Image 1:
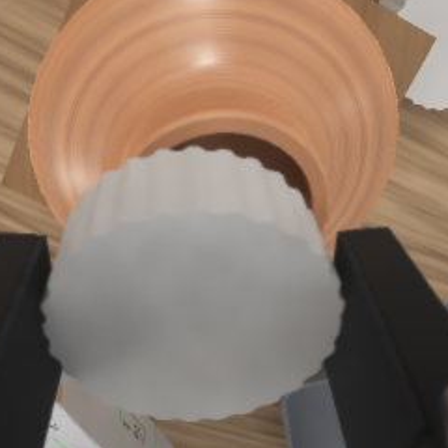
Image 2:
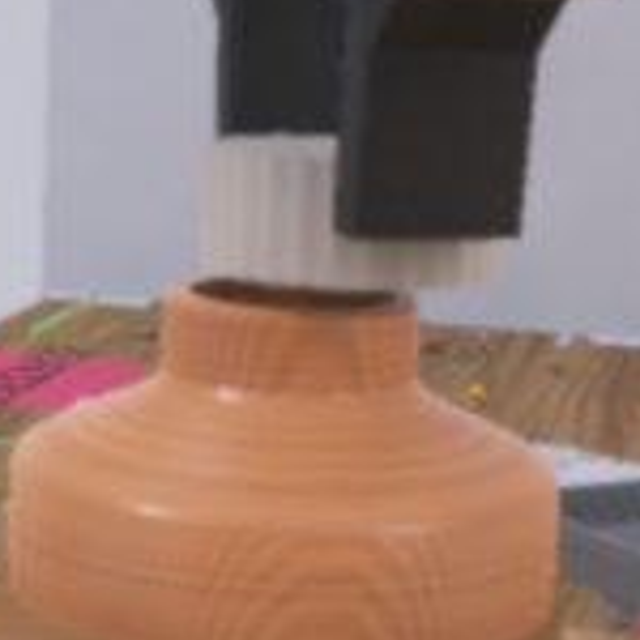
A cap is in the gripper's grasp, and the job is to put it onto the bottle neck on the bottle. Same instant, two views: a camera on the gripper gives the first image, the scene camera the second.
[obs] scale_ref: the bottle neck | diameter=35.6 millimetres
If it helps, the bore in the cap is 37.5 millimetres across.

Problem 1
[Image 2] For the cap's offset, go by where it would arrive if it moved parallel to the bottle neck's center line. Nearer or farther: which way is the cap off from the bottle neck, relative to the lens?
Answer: Nearer
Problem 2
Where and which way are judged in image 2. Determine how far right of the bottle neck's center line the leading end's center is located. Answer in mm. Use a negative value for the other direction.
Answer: 7.8
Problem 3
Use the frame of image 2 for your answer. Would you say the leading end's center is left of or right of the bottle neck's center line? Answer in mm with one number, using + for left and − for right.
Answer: -7.8
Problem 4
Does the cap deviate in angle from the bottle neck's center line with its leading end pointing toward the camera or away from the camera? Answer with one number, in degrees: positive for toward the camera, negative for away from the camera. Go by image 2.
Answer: 1
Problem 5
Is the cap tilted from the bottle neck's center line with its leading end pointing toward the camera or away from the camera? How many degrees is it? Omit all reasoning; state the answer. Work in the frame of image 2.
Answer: 1 degree toward
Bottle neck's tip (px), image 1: [223, 215]
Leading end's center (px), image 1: [190, 262]
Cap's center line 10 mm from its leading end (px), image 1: [192, 303]
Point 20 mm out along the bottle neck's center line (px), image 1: [232, 297]
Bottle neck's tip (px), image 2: [292, 292]
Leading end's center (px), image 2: [349, 269]
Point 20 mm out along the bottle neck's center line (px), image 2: [299, 148]
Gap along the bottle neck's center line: 4.0 mm
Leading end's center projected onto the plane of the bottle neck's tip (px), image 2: [348, 297]
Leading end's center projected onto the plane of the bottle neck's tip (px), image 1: [190, 247]
